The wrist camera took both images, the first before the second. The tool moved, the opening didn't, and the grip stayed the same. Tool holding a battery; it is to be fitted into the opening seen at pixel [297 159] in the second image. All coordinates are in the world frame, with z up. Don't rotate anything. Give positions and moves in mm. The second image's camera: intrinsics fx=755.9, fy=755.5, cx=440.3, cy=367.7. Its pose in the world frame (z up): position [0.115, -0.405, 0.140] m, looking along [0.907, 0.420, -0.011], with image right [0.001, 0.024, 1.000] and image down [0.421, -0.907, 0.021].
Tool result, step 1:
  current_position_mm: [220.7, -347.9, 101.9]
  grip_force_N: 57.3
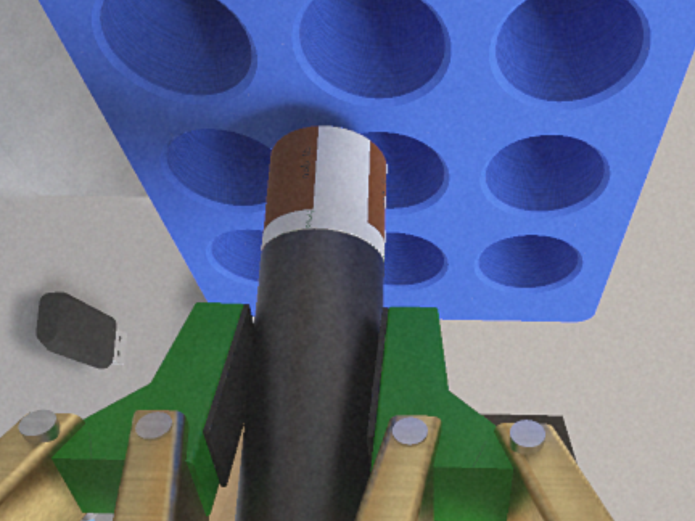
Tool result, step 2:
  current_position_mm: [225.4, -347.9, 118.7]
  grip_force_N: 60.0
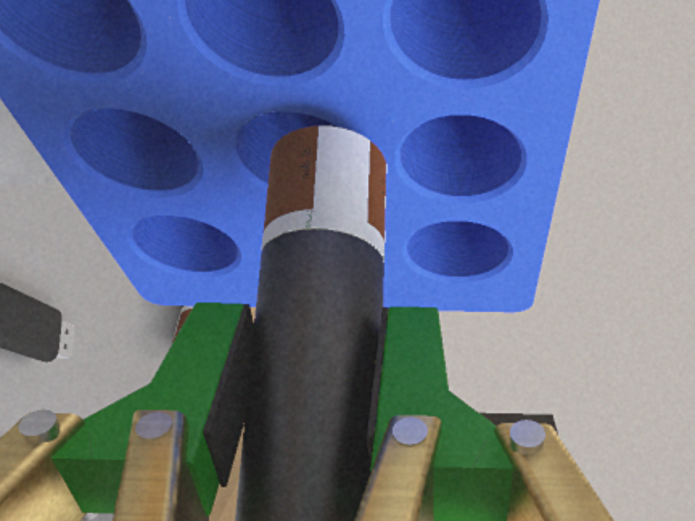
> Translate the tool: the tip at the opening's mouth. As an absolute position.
[232.1, -341.4, 111.0]
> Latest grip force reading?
60.0 N
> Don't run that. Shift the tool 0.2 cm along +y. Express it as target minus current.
[0.0, 2.0, 0.0]
